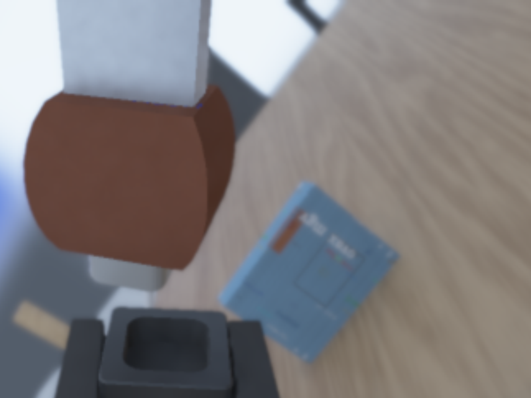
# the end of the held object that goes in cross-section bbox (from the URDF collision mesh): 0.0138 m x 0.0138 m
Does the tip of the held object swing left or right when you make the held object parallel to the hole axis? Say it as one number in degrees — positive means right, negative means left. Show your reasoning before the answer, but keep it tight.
Tip at (135, 268)
30 mm back along its center line: (135, 80)
If it were straight, that would be at (135, 80)
The difference has a component of 0.0 px left
At about 7.09 px/mm, that's 0.0 / 7.09 = 0.0 mm
Its back end leans asin(0.0 / 30) = 0° that way
So: 0

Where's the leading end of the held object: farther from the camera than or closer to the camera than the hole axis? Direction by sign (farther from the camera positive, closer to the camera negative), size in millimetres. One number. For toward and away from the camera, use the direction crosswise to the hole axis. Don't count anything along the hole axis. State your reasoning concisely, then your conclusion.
Tip at (135, 268), hole at (167, 342)
Gap along the axis ≈ 10.3 mm
Pushed straight in, it lands at (135, 315)
Its miss has a component of 26.1 px farther from the camera
Scale that way ≈ 3.2 px/mm
Offset = 26.1 / 3.2 = 8.2 mm
So: 8.2

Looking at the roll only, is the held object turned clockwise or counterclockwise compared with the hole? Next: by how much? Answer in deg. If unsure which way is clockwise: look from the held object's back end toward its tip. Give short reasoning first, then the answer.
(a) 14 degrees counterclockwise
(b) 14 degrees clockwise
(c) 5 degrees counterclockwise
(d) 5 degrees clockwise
Across its tip, its midline runs from (101, 263) to (170, 275)
Matched to the hole, that would run from (99, 267) to (171, 270)
So it's rolled about 14° clockwise
So: b

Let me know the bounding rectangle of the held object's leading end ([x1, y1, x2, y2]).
[88, 246, 179, 294]

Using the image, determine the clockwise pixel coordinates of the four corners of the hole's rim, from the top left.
(128, 315), (209, 319), (211, 373), (120, 368)

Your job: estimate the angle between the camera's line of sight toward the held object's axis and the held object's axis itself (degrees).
60 degrees

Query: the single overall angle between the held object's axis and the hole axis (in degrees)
0 degrees
